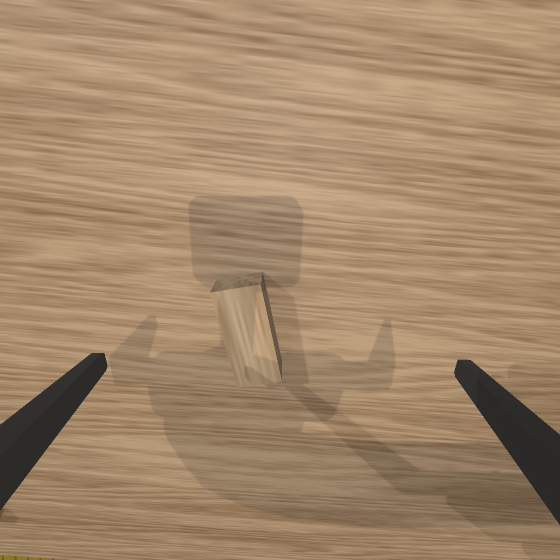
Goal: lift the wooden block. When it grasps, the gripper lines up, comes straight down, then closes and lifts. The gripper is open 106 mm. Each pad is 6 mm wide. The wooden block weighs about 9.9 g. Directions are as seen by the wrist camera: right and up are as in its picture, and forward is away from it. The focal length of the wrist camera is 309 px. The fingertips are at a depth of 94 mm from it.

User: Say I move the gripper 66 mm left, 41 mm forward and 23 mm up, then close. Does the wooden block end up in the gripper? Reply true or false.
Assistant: false

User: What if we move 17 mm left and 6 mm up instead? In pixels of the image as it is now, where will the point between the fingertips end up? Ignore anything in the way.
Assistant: (222, 343)

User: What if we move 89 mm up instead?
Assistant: (280, 68)

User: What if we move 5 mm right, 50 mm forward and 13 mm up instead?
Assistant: (290, 306)

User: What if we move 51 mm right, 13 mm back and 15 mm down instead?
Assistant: (477, 435)

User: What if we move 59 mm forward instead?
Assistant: (280, 330)

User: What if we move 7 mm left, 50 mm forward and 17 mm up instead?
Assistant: (266, 298)
